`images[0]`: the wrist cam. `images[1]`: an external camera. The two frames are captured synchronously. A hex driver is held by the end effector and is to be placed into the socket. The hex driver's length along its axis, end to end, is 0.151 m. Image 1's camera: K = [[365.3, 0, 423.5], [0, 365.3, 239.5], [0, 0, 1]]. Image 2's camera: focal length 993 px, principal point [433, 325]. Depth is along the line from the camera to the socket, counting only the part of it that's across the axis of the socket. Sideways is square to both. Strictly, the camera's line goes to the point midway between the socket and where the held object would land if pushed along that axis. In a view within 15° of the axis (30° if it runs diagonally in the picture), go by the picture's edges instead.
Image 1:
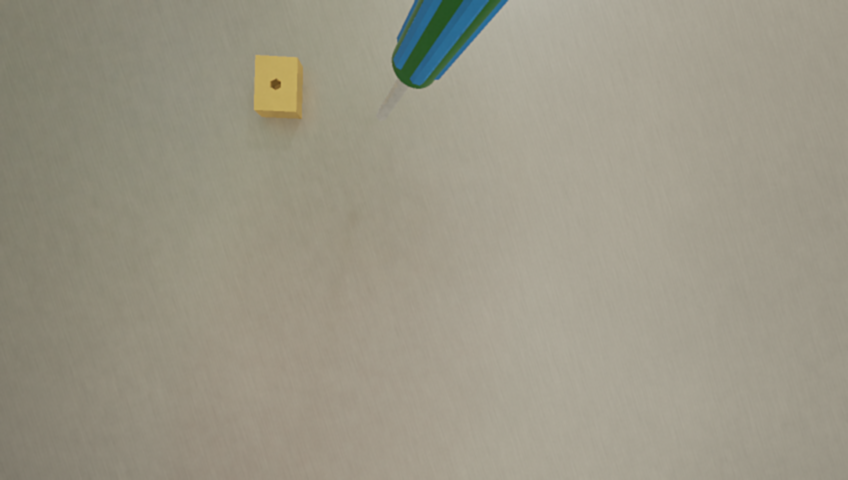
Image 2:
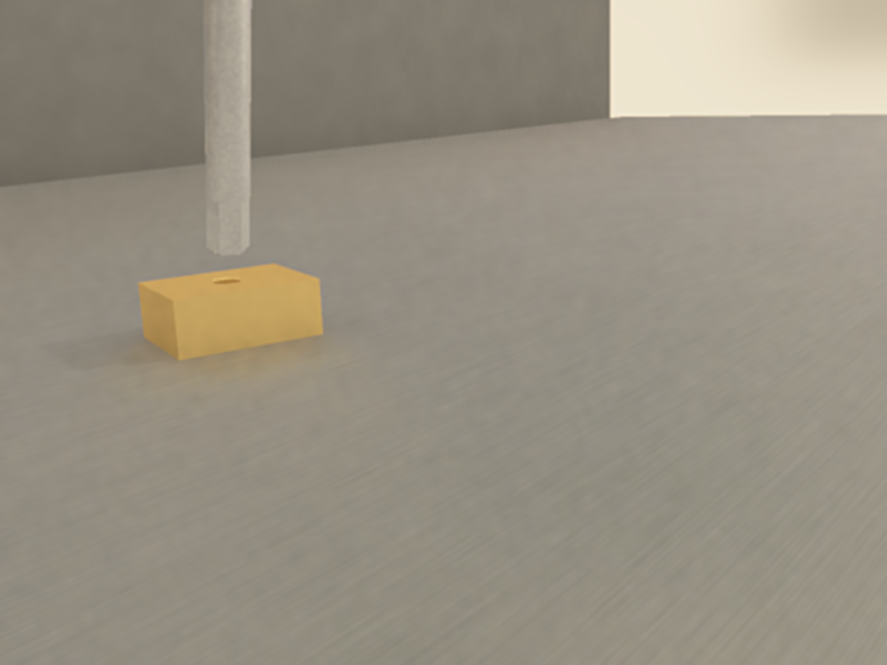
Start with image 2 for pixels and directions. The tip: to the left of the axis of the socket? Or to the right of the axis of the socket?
Right
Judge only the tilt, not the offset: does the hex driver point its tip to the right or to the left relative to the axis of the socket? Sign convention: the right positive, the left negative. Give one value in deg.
-4
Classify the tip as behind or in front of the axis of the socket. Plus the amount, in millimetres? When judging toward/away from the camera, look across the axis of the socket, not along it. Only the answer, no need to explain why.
78.8 mm in front
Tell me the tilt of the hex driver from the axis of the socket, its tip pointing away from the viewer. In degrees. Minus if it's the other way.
+14
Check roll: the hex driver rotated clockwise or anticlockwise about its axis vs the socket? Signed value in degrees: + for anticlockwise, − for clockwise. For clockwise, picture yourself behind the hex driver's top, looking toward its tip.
-15
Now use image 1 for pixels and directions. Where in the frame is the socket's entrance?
[275, 84]
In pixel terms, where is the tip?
[381, 115]
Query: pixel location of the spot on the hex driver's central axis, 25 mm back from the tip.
[390, 102]
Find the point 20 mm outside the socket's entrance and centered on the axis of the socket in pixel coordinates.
[264, 70]
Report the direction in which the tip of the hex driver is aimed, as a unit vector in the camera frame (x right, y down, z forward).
[-0.32, -0.01, 0.95]
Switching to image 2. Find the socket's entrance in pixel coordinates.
[225, 280]
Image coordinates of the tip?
[228, 249]
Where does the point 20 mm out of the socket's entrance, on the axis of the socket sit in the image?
[218, 202]
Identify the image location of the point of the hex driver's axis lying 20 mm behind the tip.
[227, 138]
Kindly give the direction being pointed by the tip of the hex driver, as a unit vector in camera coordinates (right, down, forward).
[-0.09, 0.89, 0.45]
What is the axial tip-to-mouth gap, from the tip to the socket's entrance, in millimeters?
20.5
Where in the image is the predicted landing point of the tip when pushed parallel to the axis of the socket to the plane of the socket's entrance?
[238, 361]
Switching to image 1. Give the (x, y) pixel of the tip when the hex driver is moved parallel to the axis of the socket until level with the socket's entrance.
[382, 126]
